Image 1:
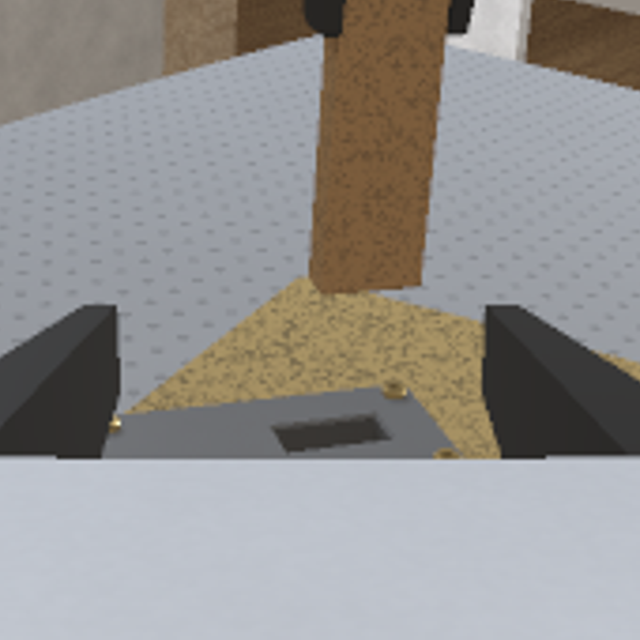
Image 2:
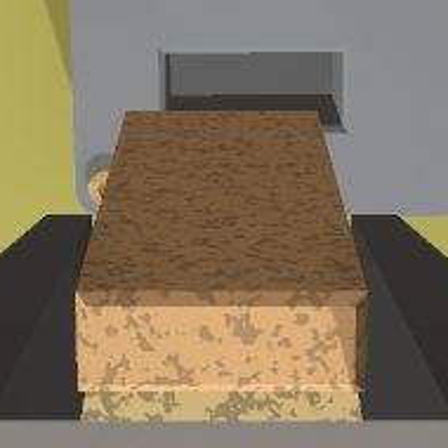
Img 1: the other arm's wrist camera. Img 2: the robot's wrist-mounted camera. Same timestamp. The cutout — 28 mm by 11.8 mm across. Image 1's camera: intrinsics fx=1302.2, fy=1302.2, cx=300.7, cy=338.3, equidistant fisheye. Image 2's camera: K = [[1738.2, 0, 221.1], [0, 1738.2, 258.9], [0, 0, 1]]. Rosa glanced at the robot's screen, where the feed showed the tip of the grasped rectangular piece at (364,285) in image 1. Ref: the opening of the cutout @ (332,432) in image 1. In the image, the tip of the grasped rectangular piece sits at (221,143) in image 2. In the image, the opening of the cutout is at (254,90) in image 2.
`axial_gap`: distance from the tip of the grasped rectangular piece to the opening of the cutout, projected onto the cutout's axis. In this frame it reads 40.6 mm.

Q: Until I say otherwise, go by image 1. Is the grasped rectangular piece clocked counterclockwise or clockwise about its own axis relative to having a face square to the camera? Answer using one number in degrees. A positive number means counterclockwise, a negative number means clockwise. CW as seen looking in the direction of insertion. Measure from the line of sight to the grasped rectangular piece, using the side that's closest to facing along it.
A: 23

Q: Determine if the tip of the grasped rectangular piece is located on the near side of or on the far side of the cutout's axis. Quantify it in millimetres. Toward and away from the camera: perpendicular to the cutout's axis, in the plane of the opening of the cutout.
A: 1.7 mm to the far side

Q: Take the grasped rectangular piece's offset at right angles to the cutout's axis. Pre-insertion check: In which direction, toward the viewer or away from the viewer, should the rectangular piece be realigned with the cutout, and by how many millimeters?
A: Toward the viewer, 1.7 mm

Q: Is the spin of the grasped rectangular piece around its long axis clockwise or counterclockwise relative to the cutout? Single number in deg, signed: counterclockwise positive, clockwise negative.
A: -1

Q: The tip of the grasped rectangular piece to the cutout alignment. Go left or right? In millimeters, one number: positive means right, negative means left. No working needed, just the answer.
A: -4.8
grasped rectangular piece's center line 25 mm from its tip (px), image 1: (372,188)
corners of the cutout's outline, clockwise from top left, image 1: (272,426), (375,414), (391,437), (287,450)
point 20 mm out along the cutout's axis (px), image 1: (337,362)
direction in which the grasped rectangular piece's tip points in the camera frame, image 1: [-0.06, 0.89, 0.45]
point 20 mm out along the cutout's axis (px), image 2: (256,115)
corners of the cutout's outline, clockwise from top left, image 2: (164,54), (343,52), (343,127), (165,128)
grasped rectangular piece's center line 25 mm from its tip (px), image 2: (221,186)
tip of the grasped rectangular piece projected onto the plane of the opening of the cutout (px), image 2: (221,89)
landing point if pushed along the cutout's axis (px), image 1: (351,430)
